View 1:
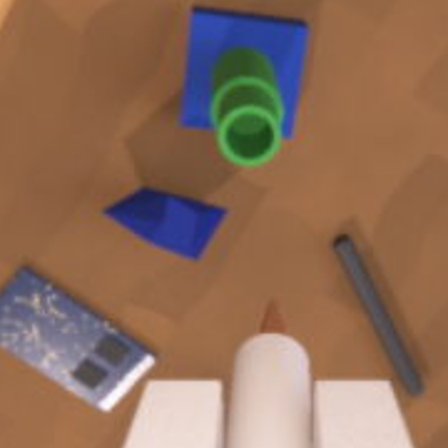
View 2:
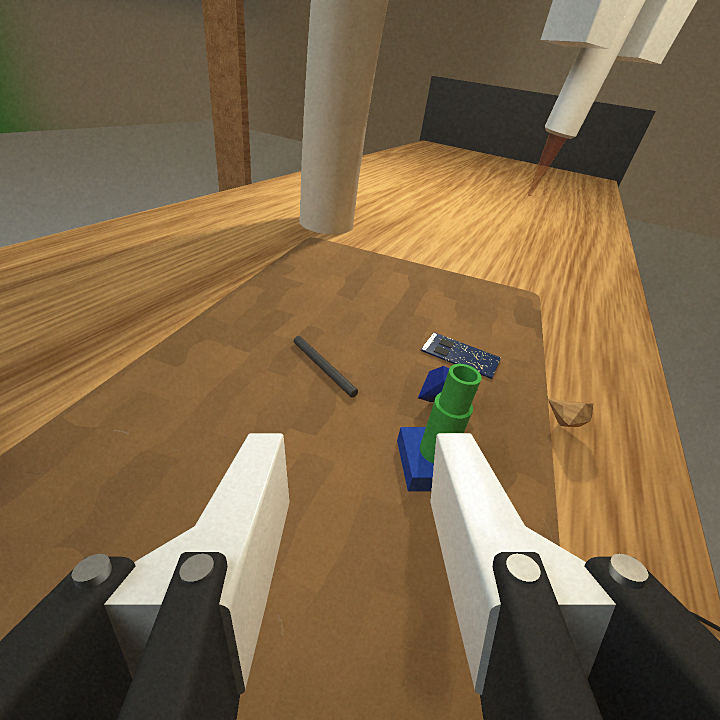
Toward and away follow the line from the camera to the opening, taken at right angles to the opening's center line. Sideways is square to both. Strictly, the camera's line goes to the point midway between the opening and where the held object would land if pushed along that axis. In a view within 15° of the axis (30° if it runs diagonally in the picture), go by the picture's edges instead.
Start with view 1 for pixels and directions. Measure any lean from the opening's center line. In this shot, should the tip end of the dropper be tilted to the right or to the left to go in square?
It should be tilted to the left.
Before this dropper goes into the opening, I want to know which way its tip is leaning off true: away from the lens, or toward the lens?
Away from the lens
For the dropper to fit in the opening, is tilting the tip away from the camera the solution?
No
